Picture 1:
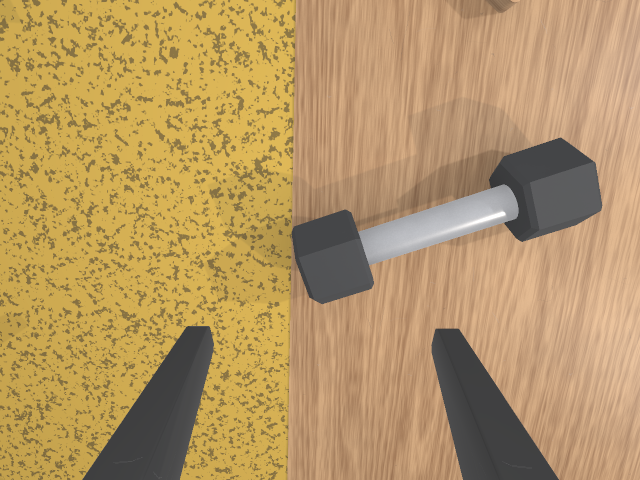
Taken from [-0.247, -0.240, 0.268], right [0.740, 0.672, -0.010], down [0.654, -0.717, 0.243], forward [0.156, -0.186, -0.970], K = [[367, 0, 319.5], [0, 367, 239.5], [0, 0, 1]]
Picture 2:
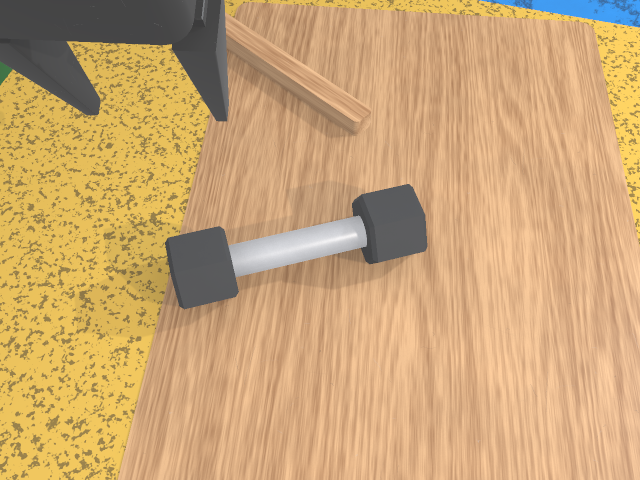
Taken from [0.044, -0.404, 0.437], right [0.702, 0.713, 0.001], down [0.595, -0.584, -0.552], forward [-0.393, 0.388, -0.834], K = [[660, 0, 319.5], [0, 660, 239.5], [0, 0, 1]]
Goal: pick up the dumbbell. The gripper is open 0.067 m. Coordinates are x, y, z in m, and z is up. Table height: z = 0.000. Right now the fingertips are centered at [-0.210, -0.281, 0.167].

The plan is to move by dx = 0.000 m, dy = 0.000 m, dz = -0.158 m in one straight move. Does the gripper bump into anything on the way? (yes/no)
yes

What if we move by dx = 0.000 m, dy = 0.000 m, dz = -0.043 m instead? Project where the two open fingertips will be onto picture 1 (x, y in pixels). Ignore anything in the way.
[243, 284] and [403, 285]

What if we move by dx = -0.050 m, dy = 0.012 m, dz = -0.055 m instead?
[173, 178] and [332, 179]
